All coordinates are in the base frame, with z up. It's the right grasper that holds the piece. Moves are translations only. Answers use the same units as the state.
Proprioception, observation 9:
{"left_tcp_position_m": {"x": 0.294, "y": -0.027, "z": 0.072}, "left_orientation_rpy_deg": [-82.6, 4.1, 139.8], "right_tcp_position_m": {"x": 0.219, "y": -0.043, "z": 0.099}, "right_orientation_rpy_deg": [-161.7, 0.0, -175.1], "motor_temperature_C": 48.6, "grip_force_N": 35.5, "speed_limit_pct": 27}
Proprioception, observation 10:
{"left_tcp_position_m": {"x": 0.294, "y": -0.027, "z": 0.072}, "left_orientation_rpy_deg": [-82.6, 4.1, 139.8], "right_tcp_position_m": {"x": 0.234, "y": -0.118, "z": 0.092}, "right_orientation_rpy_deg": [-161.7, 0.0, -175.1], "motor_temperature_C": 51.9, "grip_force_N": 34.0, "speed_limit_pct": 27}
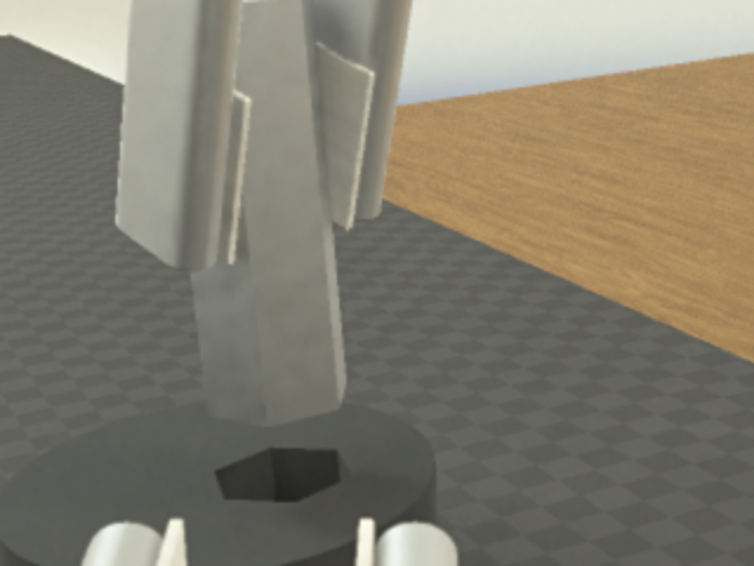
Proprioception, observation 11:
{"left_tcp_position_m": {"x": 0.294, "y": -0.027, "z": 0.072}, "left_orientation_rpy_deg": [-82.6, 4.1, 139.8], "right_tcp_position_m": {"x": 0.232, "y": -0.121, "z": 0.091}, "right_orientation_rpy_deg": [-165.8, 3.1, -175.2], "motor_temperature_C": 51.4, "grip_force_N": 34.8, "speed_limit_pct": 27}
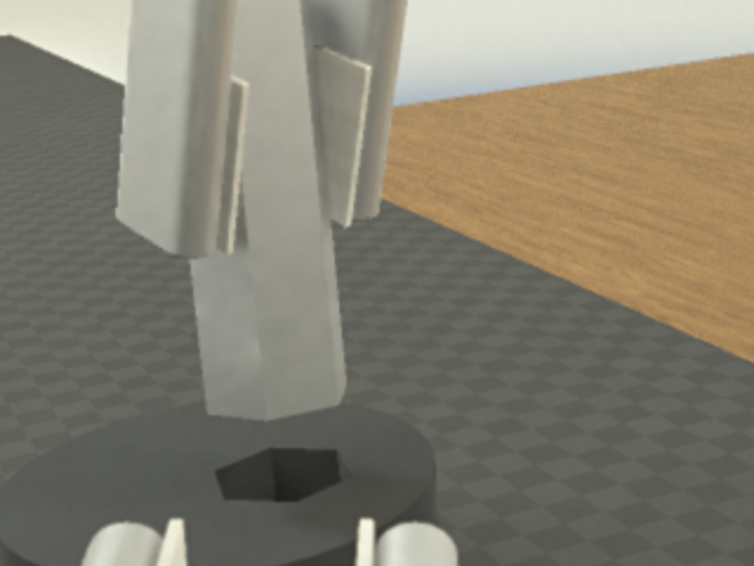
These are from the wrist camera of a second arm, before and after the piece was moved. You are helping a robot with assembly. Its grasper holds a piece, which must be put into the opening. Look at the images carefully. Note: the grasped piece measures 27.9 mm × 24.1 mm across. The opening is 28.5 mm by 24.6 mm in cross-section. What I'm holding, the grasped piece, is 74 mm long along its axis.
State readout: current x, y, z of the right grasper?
{"x": 0.232, "y": -0.121, "z": 0.091}

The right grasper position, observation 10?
{"x": 0.234, "y": -0.118, "z": 0.092}

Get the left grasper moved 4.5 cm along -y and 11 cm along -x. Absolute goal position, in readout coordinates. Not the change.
{"x": 0.184, "y": -0.072, "z": 0.072}

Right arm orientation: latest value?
[-165.8, 3.1, -175.2]
